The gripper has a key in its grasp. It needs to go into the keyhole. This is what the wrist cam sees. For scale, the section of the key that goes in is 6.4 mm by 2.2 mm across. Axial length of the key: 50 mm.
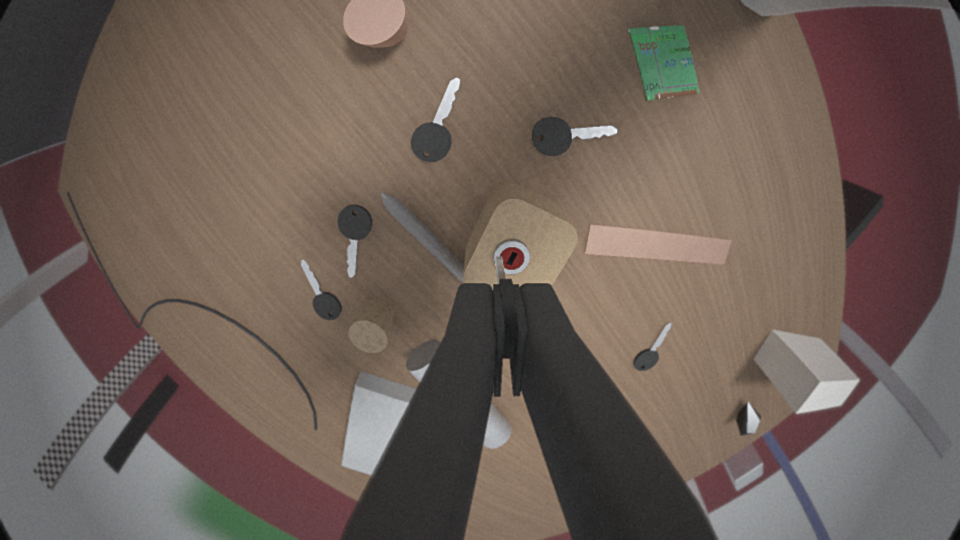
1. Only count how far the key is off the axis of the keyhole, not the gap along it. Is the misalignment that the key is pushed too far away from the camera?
No
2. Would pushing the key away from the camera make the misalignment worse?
No
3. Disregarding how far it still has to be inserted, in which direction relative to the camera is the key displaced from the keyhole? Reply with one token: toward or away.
toward
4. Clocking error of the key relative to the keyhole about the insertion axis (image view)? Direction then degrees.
CCW 25 deg
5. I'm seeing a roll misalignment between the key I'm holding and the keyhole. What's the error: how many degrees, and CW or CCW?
25° CCW
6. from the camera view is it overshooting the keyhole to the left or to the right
to the left
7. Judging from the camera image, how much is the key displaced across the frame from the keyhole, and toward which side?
6 mm toward the left
